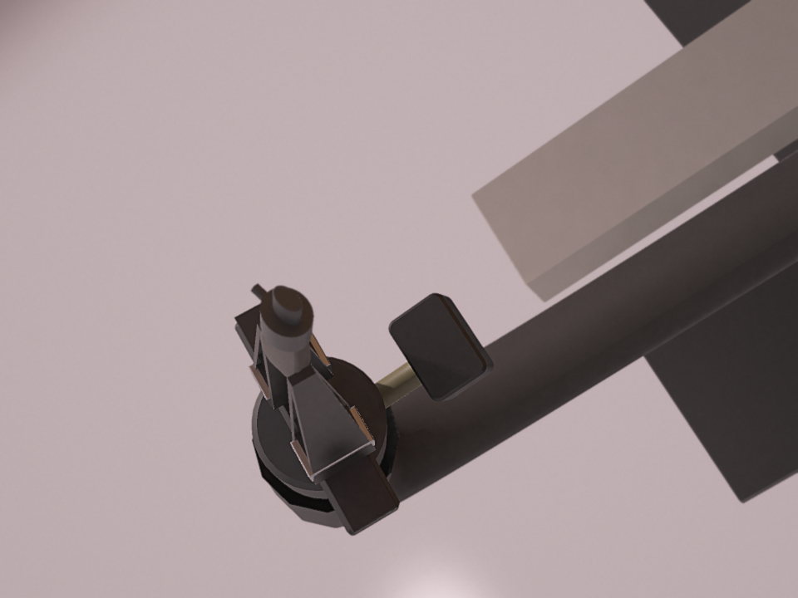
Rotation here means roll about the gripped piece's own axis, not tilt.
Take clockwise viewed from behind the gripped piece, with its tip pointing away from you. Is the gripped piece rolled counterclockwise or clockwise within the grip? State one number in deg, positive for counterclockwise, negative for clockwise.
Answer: -17
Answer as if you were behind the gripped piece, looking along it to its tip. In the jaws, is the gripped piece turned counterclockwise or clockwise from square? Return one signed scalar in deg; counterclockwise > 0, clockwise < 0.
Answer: -17
